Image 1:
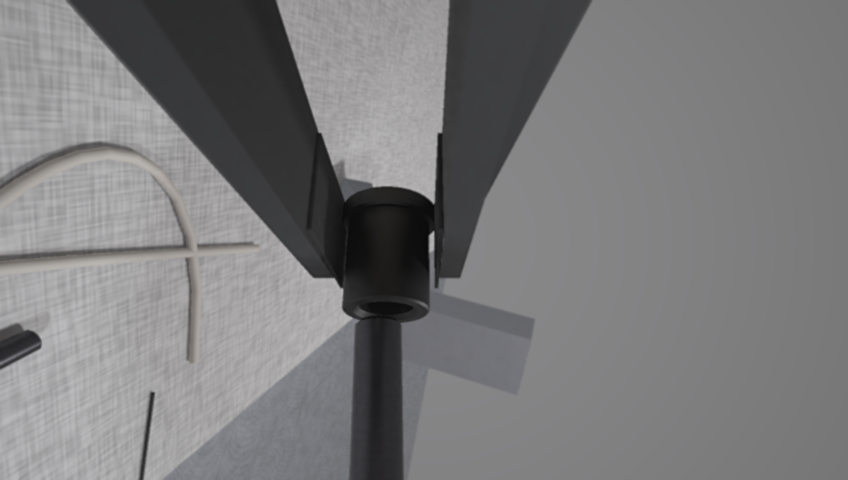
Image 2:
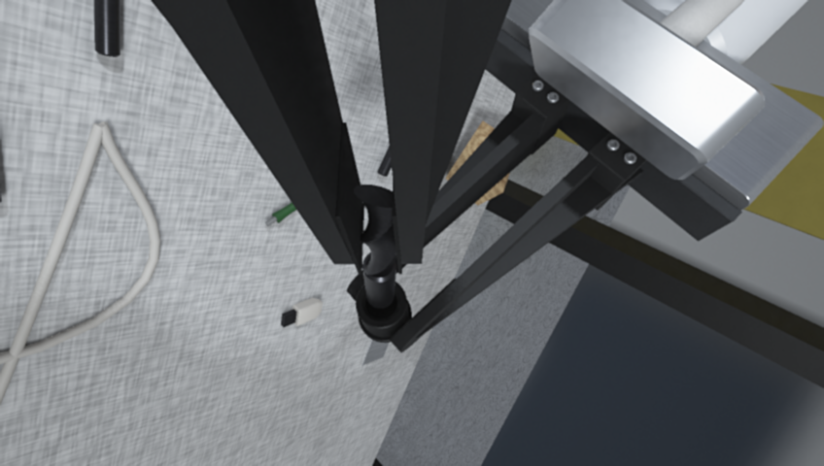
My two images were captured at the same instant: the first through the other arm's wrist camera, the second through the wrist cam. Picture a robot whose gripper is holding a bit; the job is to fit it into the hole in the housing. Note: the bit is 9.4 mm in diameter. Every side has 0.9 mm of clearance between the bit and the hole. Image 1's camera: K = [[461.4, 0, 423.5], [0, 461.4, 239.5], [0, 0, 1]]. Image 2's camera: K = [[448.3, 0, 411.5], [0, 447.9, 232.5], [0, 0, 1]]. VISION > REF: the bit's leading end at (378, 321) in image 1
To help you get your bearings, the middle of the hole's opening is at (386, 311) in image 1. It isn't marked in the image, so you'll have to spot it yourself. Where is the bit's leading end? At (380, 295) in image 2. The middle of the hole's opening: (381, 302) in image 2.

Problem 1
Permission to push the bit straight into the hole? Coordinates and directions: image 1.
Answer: No. Tilt the bit's rear end 3° away from the viewer, pivoting on its leading end. Shift the bit 1.5 mm to the right and 1.0 mm away from the viewer. Then slide it straight in.
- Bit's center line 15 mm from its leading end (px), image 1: (377, 399)
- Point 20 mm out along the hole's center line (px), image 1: (382, 416)
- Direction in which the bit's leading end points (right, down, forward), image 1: [-0.04, -0.87, 0.49]
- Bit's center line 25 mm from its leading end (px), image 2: (379, 274)
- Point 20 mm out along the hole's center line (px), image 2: (376, 287)
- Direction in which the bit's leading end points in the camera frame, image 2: [-0.06, 0.38, 0.92]
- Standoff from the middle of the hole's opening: 2.4 mm
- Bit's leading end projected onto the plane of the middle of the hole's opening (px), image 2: (381, 297)
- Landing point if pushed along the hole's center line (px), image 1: (378, 310)
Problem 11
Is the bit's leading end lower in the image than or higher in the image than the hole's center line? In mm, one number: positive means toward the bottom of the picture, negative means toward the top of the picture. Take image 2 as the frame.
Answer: -1.8
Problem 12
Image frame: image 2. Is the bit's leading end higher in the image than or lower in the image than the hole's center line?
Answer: Higher
